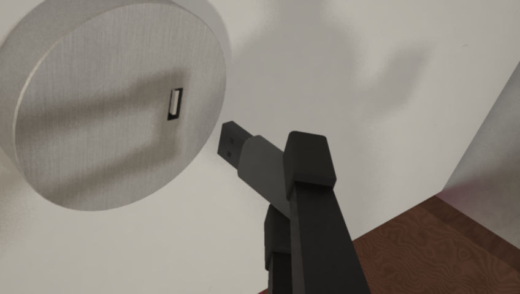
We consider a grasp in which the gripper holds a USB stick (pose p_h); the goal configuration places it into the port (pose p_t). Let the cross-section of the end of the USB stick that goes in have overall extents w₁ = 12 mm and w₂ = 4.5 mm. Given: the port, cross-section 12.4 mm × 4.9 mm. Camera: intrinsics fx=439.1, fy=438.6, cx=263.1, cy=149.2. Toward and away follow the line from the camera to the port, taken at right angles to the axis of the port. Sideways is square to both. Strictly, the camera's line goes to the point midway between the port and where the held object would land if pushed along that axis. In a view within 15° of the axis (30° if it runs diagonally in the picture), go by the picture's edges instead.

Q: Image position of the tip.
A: [224, 137]

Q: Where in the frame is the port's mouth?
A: [175, 104]

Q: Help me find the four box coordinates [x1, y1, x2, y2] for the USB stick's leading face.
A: [216, 119, 232, 153]

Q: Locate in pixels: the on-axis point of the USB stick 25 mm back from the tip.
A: [277, 178]

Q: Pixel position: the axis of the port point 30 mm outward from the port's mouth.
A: [229, 147]

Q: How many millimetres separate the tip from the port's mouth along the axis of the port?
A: 25 mm

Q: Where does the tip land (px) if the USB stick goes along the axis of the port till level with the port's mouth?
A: [180, 103]

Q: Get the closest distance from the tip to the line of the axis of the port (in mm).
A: 2 mm

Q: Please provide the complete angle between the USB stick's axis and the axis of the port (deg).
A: 0.0 degrees
